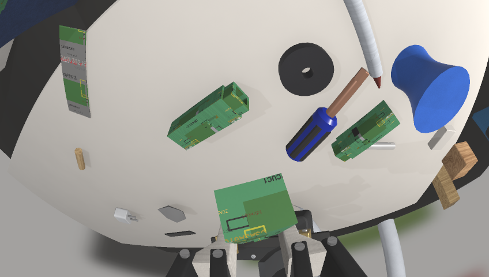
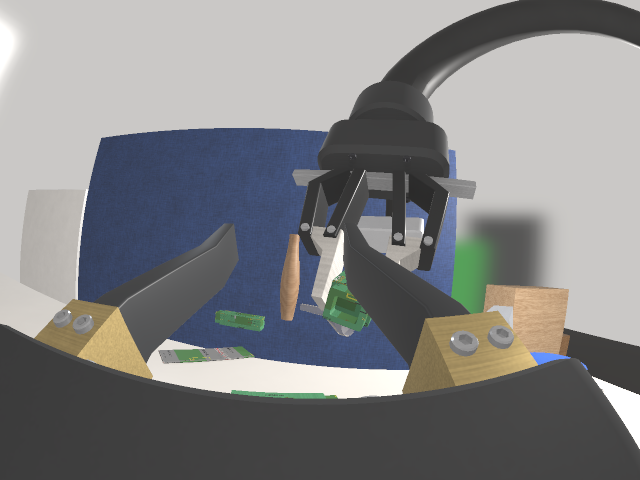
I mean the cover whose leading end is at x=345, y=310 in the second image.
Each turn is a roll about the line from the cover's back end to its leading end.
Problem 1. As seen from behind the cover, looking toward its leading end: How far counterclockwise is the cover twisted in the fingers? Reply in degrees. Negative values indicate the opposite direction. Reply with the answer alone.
10
